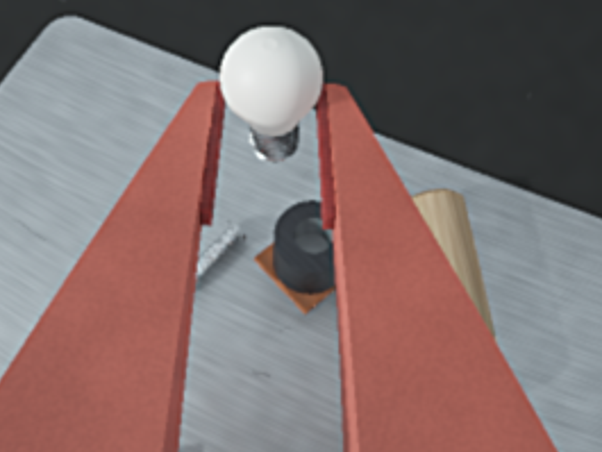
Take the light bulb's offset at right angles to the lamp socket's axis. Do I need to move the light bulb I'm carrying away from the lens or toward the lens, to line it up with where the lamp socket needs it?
I need to move it away from the lens.
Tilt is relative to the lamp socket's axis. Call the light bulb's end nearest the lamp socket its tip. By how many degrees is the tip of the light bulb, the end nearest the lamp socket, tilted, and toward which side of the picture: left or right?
3° to the right
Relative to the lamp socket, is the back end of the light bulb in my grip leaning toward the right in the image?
No
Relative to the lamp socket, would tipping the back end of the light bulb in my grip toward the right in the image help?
Yes
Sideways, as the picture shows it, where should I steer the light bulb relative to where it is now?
Further right
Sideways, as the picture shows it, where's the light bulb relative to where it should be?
Too far left
